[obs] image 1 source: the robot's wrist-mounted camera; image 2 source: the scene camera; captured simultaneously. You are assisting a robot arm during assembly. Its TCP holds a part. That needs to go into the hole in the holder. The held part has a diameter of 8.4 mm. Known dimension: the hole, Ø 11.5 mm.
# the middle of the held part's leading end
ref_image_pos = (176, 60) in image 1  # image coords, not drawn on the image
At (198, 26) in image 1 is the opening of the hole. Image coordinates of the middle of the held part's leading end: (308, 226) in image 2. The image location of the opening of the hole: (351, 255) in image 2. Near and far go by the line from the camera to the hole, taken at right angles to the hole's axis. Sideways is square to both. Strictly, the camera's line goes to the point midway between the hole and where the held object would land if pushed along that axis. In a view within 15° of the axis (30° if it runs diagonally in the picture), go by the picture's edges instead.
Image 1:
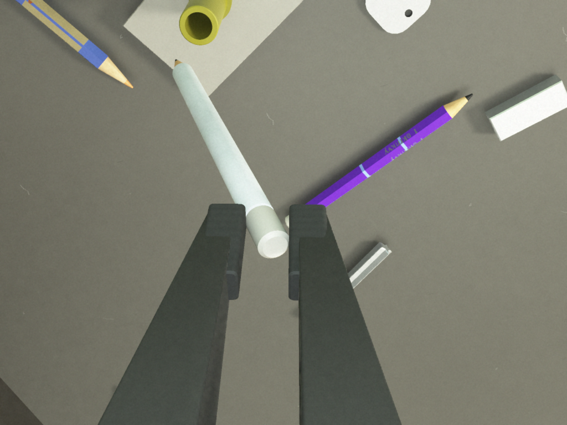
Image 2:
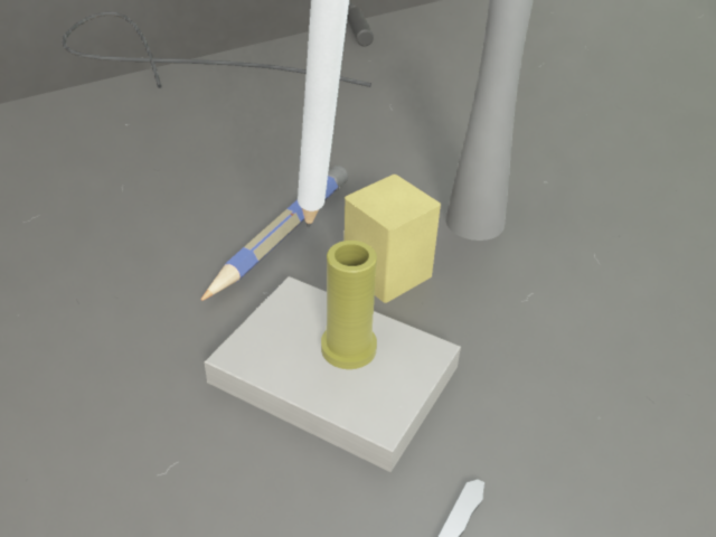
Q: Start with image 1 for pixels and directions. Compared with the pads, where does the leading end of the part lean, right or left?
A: left
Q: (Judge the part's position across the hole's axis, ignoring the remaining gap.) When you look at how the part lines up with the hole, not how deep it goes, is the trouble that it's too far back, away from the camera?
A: Yes
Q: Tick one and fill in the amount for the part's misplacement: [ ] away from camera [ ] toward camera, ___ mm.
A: Away from camera, 15.5 mm
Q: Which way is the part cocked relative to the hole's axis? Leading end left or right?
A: left
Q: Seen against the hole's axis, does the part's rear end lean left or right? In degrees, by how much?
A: right, 17°
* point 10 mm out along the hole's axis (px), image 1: (195, 33)
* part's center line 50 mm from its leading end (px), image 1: (201, 107)
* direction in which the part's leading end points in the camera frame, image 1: [-0.33, -0.55, 0.77]
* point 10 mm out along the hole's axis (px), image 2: (352, 231)
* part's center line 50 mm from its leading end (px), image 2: (318, 126)
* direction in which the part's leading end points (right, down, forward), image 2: [-0.11, 0.50, 0.86]
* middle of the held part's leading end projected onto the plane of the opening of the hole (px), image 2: (308, 242)
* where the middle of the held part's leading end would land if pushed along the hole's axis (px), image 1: (178, 54)
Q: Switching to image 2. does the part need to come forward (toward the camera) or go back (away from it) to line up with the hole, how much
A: forward, 6.4 mm
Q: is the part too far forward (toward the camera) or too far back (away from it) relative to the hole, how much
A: too far back, 6.4 mm
